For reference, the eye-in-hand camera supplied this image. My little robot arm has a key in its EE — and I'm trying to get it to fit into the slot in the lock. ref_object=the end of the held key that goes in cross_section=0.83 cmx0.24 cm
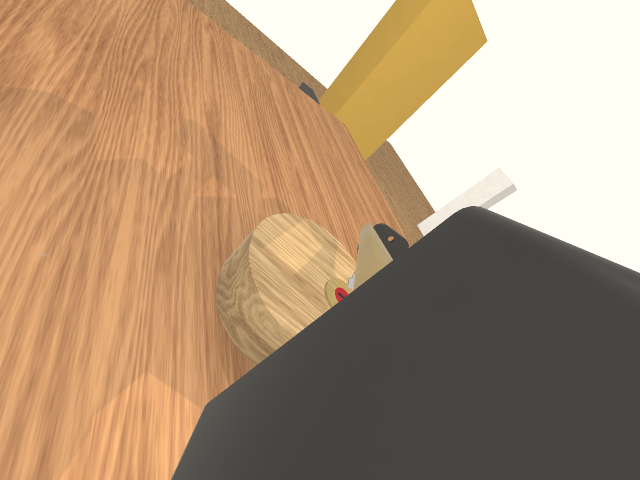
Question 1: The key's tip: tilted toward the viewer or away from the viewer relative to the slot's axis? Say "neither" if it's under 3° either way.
Toward
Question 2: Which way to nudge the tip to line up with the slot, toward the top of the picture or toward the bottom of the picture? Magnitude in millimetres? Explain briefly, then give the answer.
Tip at (348, 286), slot at (342, 297)
Gap along the axis ≈ 9.2 mm
Pushed straight in, it lands at (338, 293)
Its miss has a component of 5.4 px toward the top of the picture
Scale that way ≈ 1.55 px/mm
Offset = 5.4 / 1.55 = 3.5 mm
Final answer: 3.5 mm down
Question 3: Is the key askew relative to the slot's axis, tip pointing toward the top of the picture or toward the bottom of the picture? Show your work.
Tip at (348, 286)
30 mm back along its center line: (379, 251)
If it were straight, that would be at (385, 262)
The difference has a component of 12.5 px toward the top of the picture
At about 1.72 px/mm, that's 12.5 / 1.72 = 7.3 mm
Its back end leans asin(7.3 / 30) = 14° that way, so its tip points toward the bottom of the picture
Final answer: Down
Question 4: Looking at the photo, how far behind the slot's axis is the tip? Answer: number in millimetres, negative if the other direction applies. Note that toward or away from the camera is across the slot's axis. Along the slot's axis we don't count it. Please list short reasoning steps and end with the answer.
Tip at (348, 286), slot at (342, 297)
Gap along the axis ≈ 9.2 mm
Pushed straight in, it lands at (338, 293)
Its miss has a component of 1.2 px toward the viewer
Scale that way ≈ 0.88 px/mm
Offset = 1.2 / 0.88 = 1.4 mm
Final answer: -1.4
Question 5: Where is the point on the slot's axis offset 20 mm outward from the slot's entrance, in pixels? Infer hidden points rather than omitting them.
(365, 282)
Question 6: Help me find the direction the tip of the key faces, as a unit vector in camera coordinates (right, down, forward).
[-0.58, 0.75, 0.31]
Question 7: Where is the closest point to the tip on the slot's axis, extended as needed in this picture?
(352, 290)
